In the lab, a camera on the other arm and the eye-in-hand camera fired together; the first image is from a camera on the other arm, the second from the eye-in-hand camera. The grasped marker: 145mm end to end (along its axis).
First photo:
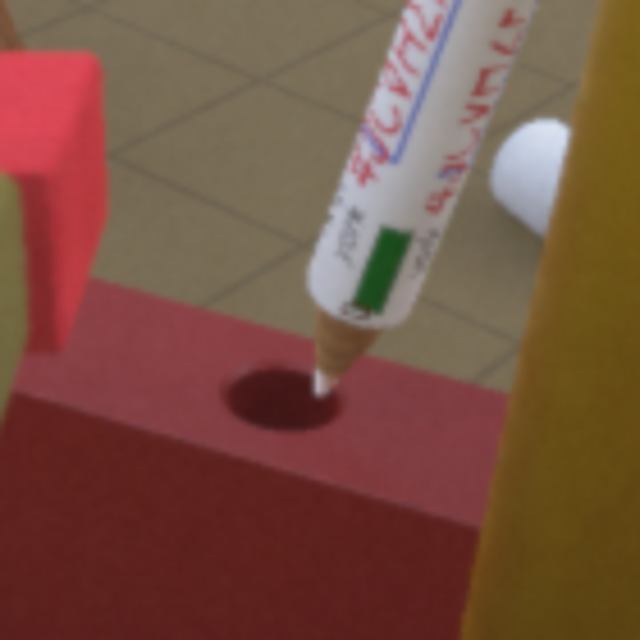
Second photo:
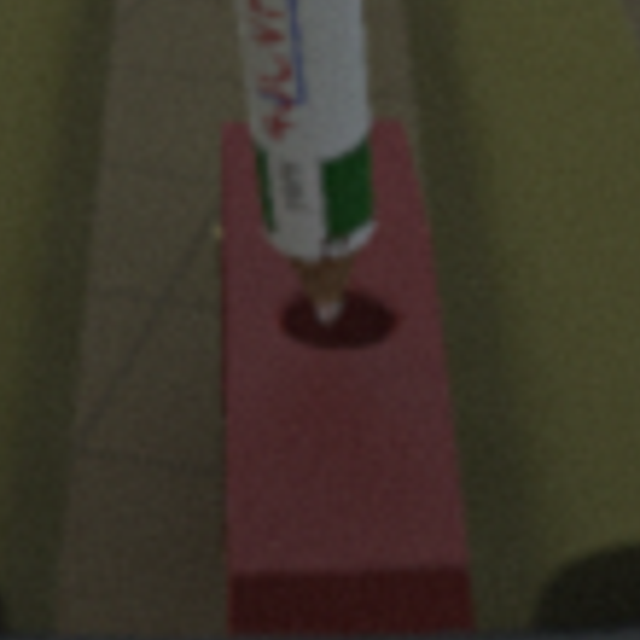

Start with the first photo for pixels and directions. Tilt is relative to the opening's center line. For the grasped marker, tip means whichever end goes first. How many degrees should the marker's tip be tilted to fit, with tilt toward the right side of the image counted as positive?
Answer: 11°
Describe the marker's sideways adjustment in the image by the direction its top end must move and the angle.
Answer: Left, 11°
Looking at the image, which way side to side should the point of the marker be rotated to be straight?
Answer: Right
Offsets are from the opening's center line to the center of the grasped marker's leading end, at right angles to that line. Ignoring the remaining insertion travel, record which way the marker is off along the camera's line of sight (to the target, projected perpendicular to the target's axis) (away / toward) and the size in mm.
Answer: Toward, 3.0 mm
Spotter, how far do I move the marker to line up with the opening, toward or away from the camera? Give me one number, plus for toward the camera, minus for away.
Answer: -3.0 mm
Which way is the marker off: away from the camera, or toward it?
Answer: toward
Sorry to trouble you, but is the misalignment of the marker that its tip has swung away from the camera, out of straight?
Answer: Yes
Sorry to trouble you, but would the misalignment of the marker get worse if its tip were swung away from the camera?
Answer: Yes
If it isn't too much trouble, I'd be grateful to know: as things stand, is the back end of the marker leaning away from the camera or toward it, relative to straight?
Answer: Toward
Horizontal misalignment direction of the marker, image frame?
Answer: right
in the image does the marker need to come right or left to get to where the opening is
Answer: left
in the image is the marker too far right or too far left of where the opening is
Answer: too far right
